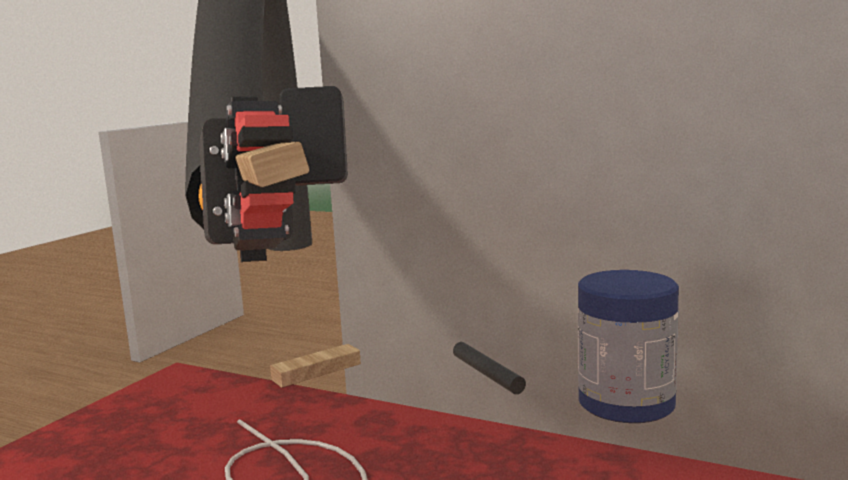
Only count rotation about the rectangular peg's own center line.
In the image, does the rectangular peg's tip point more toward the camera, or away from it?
toward
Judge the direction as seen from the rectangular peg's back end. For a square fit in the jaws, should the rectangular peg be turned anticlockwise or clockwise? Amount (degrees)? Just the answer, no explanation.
16° anticlockwise
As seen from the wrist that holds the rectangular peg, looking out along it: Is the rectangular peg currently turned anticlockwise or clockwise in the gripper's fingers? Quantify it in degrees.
16° clockwise
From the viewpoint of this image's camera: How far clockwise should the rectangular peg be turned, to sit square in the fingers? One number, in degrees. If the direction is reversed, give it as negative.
16
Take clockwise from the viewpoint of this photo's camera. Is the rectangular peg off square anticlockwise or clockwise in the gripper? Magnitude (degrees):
16° anticlockwise
